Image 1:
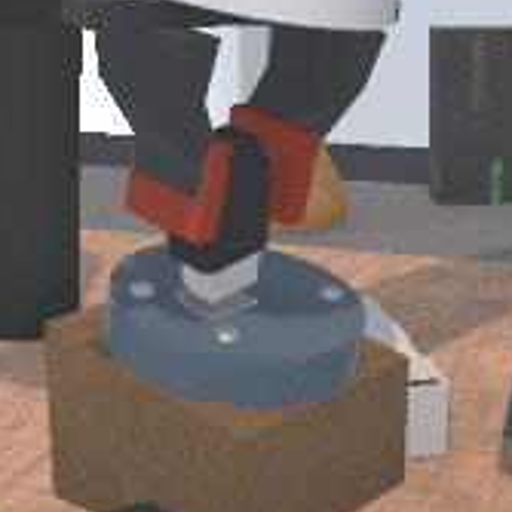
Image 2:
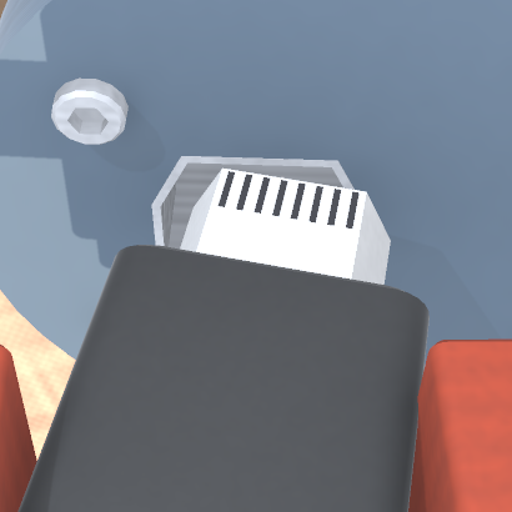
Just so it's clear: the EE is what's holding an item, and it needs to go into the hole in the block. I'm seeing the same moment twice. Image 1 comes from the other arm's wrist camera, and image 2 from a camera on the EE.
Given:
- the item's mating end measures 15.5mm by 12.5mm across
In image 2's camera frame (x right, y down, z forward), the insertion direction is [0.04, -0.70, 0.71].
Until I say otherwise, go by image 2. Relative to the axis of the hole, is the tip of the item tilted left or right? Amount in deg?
9.3° right

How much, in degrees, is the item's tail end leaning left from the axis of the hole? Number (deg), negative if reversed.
9.3

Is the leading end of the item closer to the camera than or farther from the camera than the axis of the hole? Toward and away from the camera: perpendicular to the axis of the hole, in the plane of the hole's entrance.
Closer

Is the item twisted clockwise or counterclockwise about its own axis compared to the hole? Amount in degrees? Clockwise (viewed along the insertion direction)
1.2° clockwise

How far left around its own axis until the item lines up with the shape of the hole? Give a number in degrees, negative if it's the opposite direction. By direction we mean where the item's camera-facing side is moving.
1.2
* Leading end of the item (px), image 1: (216, 282)
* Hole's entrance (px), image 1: (214, 299)
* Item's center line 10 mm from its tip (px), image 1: (218, 246)
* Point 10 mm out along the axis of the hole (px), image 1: (219, 261)
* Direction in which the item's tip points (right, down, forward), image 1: [0.02, 0.87, 0.49]
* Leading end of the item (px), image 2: (290, 231)
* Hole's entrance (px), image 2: (259, 219)
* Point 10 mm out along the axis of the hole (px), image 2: (254, 320)
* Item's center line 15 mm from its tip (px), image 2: (251, 395)
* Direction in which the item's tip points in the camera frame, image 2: [0.20, -0.69, 0.70]
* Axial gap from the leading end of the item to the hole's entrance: 2.9 mm
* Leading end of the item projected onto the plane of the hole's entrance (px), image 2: (291, 203)
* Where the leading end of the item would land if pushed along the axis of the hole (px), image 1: (215, 293)

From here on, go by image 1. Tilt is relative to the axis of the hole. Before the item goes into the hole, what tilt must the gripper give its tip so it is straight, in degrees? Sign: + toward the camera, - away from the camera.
+7.5°

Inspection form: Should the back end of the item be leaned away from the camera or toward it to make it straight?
The back end should be leaned 7.5° away from the camera.
